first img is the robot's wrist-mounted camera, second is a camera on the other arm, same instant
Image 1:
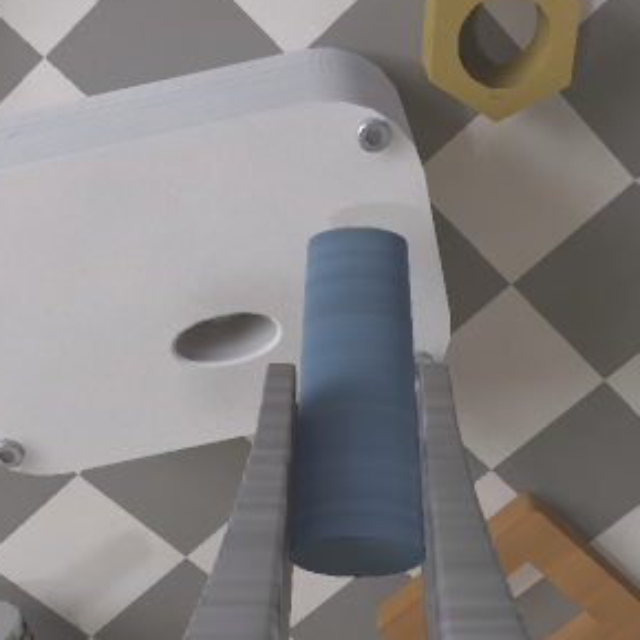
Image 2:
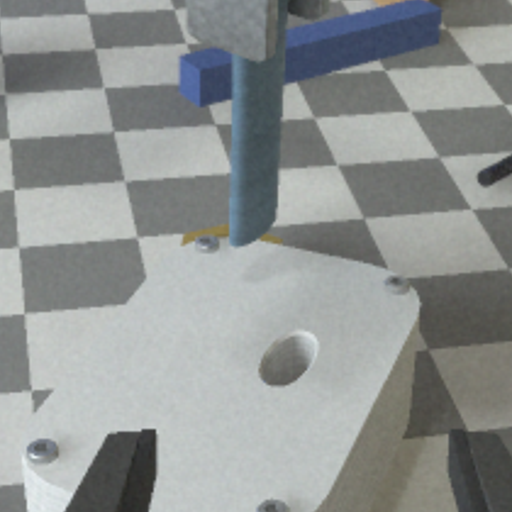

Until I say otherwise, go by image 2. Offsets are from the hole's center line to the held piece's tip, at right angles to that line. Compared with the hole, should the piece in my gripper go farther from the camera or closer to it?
It should go closer to the camera.

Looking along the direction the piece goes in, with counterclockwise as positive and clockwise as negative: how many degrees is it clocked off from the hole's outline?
-11°

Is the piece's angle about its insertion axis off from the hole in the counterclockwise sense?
No.

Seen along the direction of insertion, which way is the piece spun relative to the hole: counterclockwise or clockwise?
It's spun clockwise.

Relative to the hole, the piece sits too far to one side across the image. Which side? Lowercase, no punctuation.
left

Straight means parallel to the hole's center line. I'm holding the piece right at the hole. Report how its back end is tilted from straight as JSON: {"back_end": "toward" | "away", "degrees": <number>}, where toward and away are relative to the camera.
{"back_end": "toward", "degrees": 6}
